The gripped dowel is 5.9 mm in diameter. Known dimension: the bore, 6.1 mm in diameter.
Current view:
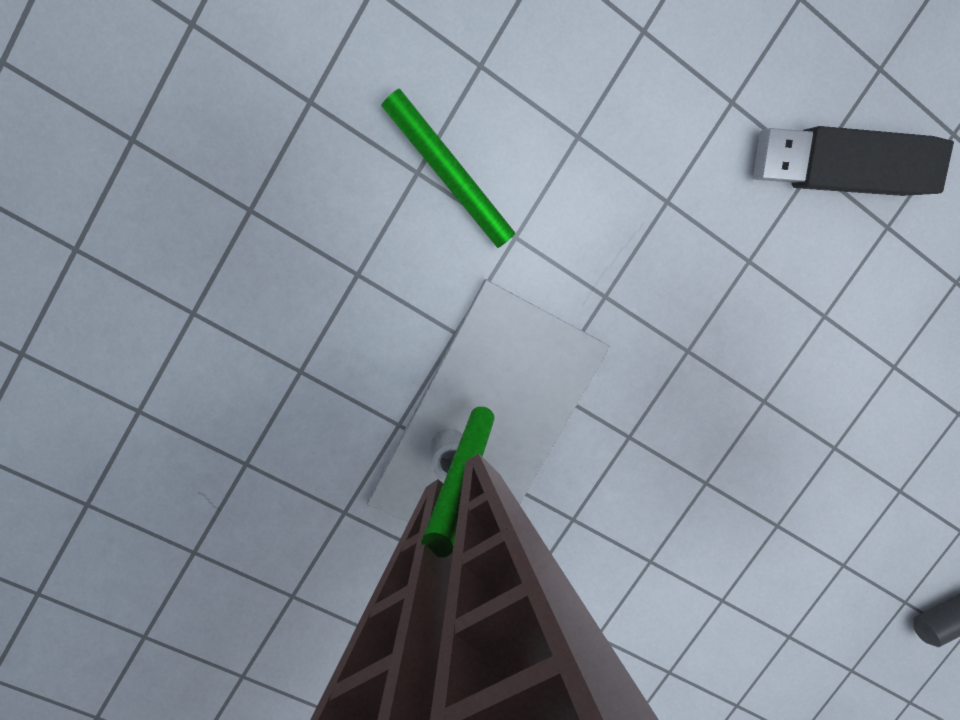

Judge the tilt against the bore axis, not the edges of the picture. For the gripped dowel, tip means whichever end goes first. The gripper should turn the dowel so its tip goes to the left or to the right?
So the tip goes to the left.
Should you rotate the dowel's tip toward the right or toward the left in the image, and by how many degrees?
Toward the left, 21°
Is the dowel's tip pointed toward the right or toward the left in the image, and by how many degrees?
Toward the right, 21°
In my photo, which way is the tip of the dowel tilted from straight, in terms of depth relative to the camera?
Toward the camera
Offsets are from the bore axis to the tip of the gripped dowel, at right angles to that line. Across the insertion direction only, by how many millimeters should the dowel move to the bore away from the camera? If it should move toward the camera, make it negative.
+10.3 mm
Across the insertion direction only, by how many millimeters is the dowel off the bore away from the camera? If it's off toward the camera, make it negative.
-10.3 mm
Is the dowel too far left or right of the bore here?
right
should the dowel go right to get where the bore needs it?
no
